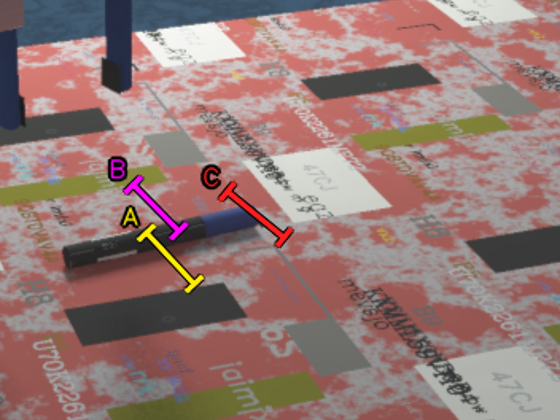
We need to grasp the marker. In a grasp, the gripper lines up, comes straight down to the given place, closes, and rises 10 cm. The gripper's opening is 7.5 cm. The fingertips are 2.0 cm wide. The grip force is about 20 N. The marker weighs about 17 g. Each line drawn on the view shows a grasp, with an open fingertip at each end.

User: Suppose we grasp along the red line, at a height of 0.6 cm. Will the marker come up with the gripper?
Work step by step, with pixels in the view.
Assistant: Open fingertips: [227, 191] and [284, 237]
Way in: clear.
The fingers overlap it by 1.0 cm from their tips.
Width at the pads: 1.5 cm
Once gripped, the pads press on it head-on.
Weight: about 17 g
Center of mass: [162, 236], 6.8 cm horizontally from the middle of where it's gripped
The pads can hold that.
Answer: Yes.
